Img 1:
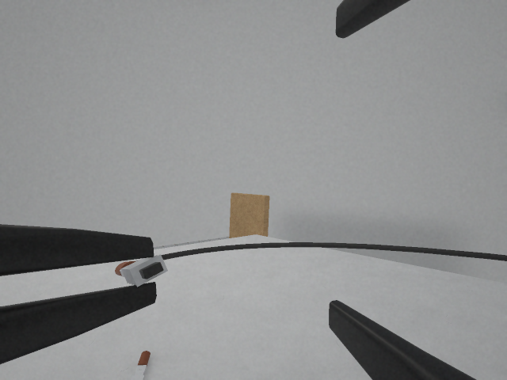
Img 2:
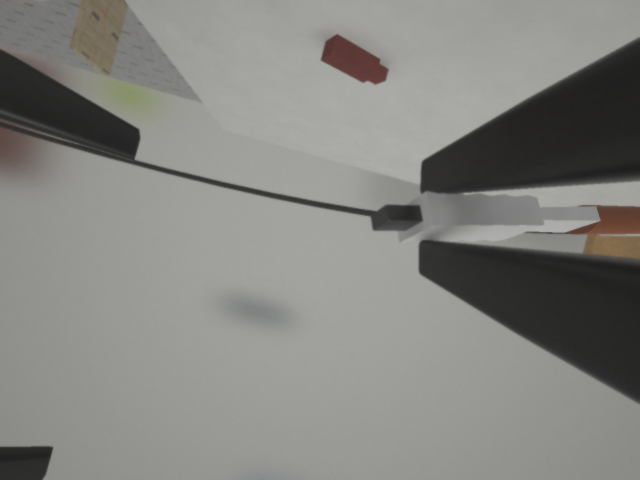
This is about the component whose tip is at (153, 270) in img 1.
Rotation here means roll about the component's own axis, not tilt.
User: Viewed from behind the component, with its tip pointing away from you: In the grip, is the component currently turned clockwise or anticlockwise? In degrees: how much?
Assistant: 19° clockwise
